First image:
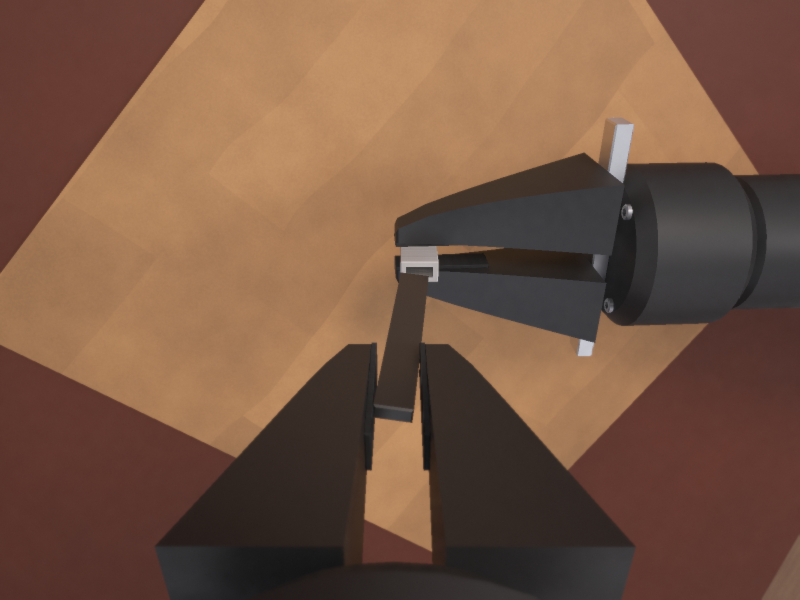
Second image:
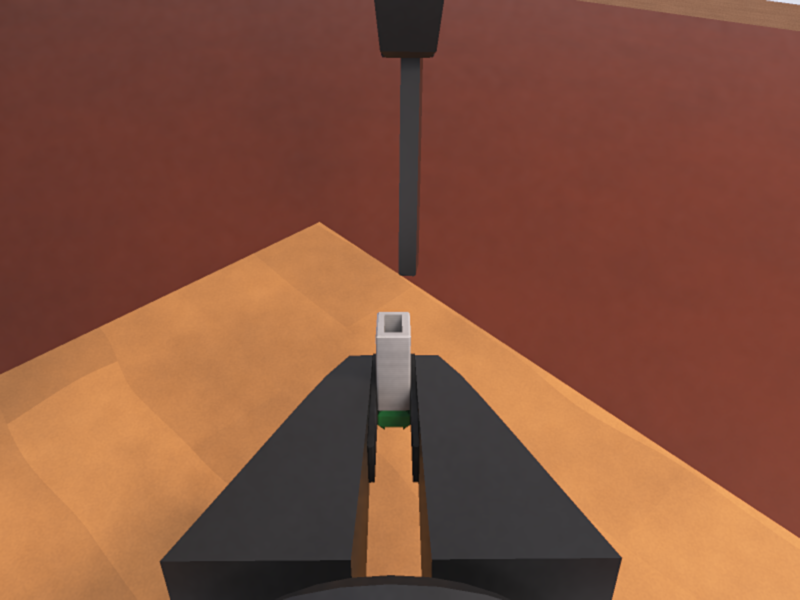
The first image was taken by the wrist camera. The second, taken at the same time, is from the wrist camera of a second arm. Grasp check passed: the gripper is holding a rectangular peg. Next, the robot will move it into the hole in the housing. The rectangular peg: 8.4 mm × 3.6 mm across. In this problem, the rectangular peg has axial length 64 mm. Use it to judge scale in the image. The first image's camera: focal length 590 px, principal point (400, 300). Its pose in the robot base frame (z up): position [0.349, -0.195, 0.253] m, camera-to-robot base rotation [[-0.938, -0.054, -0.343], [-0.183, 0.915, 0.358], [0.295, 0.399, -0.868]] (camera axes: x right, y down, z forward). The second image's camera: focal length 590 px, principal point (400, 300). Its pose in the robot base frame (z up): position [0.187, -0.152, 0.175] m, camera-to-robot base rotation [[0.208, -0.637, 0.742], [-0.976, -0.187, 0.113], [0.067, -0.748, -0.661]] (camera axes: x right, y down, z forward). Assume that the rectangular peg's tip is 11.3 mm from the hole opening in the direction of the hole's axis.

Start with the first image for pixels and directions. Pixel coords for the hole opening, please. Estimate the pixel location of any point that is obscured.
(419, 272)

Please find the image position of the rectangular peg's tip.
(414, 278)

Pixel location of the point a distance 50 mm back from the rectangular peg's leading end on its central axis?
(399, 375)

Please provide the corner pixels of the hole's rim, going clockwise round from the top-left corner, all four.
(405, 266), (433, 266), (432, 277), (405, 277)

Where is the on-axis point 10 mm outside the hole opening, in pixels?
(420, 286)

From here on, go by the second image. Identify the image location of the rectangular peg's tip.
(408, 270)

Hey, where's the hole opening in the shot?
(393, 323)

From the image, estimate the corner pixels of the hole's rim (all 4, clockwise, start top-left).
(384, 314), (402, 314), (402, 332), (383, 332)

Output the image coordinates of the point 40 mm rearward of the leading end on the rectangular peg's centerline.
(412, 66)

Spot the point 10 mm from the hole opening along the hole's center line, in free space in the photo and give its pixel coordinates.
(392, 280)

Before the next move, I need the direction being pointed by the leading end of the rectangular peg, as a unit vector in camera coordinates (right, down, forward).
[-0.01, 0.94, 0.33]

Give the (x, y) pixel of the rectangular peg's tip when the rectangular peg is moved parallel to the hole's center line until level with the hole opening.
(408, 319)

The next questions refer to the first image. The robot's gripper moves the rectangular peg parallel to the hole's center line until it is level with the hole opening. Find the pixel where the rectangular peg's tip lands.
(413, 262)

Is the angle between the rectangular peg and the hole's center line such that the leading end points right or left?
right

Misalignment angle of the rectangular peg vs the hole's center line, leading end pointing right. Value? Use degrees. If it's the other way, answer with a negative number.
4.9

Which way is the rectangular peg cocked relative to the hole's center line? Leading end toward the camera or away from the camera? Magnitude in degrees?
away, 1.1°

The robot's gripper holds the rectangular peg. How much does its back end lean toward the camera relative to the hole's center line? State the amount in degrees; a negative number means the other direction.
1.1

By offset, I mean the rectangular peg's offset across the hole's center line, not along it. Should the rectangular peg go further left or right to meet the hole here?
right

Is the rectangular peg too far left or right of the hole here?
left

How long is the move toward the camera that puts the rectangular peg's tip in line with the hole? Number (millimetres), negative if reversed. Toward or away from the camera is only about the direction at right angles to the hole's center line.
-3.4

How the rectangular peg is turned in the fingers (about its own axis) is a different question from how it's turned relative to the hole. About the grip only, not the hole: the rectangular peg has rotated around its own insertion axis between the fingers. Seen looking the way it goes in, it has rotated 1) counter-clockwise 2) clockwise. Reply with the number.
2

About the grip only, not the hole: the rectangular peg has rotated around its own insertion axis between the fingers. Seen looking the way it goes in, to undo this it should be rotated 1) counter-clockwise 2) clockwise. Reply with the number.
1

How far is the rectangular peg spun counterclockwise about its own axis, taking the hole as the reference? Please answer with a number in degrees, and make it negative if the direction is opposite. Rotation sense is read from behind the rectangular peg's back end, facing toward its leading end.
-5.8

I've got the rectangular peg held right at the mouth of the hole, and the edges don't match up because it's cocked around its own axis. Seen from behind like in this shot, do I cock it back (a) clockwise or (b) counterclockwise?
b

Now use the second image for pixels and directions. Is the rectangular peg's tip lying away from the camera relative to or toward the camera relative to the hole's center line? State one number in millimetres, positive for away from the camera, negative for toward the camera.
1.9

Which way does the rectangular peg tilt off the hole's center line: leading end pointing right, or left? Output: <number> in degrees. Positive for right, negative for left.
-0.8
